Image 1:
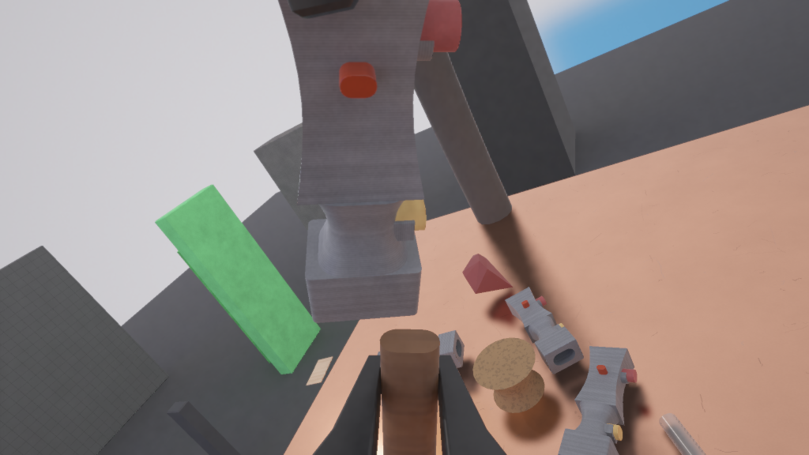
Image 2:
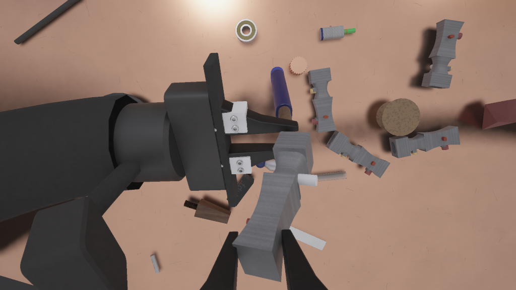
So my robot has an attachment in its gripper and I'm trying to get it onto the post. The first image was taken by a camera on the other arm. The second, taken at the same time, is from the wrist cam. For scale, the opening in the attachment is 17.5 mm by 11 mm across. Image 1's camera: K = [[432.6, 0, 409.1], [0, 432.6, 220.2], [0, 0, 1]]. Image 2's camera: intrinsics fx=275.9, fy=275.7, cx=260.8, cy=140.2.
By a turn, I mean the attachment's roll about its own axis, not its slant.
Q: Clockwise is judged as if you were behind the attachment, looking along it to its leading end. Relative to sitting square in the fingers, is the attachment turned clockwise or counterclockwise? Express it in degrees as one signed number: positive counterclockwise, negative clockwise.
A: +11
